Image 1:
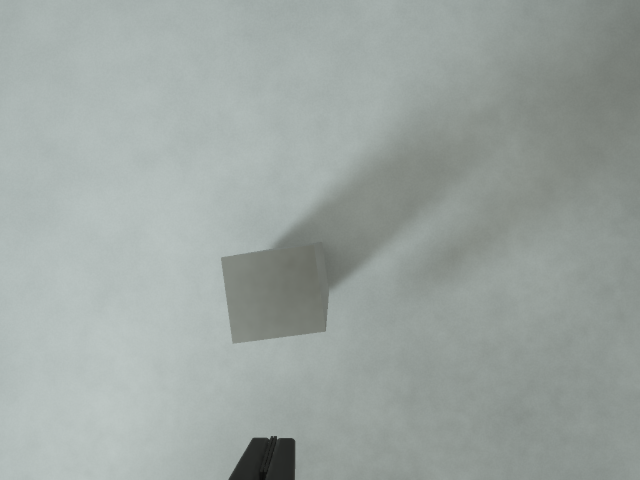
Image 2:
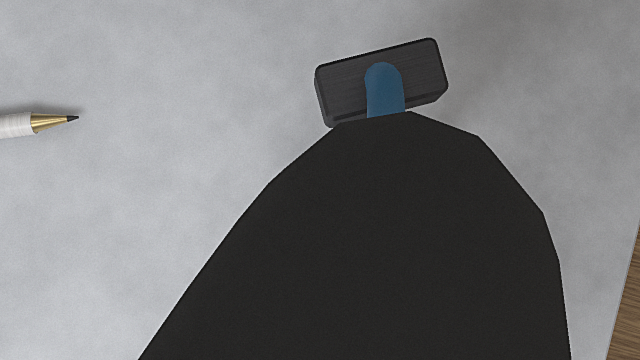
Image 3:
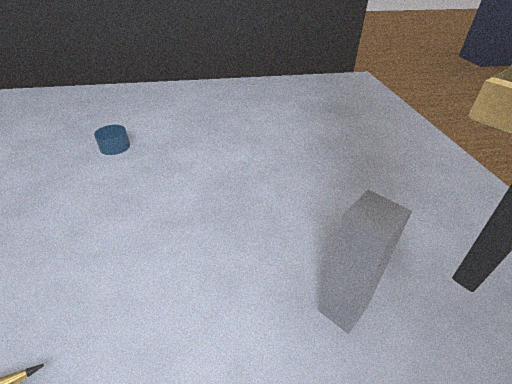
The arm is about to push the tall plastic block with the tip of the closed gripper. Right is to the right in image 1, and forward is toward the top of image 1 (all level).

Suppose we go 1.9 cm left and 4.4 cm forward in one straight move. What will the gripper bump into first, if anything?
The tall plastic block
